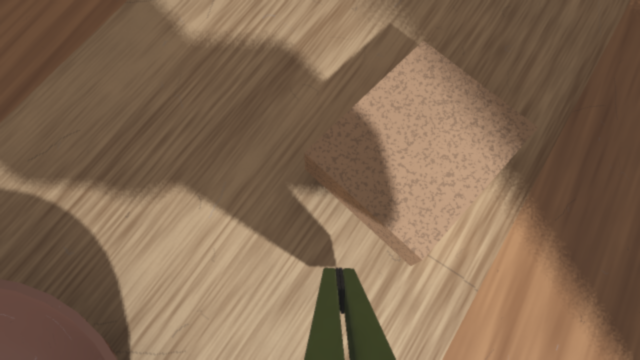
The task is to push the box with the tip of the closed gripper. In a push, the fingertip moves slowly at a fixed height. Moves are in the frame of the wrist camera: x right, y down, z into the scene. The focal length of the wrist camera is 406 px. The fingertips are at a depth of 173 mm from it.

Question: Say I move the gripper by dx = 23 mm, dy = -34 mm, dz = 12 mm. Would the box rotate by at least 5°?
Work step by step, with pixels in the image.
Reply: The push goes from (338, 278) to (387, 198).
In the image, it goes mostly up.
The center of mass is at (417, 149).
The push's line passes through the center of mass.
Pushing up, through the center of mass, slides it with almost no turn.
Answer: No
